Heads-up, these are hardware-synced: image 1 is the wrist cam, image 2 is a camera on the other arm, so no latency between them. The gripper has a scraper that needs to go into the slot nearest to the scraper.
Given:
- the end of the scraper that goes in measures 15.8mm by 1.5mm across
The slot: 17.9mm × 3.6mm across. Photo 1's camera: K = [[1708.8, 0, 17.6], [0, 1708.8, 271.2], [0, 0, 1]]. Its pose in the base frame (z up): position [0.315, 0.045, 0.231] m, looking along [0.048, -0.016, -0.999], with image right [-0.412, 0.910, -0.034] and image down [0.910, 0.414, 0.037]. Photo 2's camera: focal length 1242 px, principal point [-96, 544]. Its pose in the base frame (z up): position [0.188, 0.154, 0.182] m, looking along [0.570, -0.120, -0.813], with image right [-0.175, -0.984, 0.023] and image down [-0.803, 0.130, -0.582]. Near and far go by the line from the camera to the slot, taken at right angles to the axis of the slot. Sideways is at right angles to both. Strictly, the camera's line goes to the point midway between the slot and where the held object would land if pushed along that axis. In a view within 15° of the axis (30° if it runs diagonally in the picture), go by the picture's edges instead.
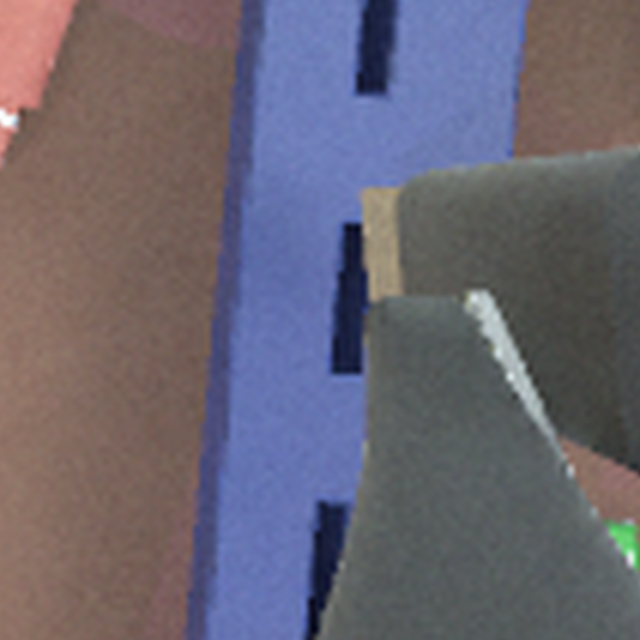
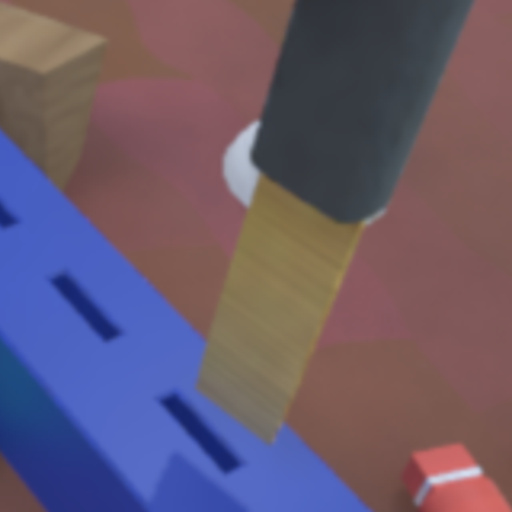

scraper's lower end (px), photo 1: [369, 257]
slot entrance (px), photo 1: [353, 299]
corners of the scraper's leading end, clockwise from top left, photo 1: [359, 190], [366, 189], [378, 324], [372, 325]
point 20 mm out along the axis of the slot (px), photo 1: [383, 309]
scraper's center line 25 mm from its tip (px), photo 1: [412, 265]
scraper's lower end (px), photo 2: [233, 415]
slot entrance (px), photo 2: [200, 430]
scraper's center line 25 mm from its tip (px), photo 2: [275, 297]
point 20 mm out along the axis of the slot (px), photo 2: [229, 343]
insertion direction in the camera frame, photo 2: [-0.02, 0.58, 0.81]
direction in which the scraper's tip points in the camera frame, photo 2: [-0.02, 0.58, 0.81]
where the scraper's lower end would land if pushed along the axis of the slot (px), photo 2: [220, 451]
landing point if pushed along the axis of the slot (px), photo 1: [356, 255]

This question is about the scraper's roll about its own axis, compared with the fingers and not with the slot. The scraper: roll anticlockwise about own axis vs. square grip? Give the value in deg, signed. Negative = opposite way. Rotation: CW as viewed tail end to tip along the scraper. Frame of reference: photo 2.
6

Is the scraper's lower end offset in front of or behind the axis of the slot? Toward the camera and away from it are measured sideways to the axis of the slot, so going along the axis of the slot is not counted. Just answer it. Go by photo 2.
in front

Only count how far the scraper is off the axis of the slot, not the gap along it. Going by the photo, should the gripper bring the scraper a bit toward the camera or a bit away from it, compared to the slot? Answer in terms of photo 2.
A bit away from the camera, 3.2 mm.

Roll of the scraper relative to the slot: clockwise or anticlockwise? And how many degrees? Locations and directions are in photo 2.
11° anticlockwise

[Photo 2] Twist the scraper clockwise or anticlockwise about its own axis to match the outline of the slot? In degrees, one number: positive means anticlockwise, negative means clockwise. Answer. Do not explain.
-11
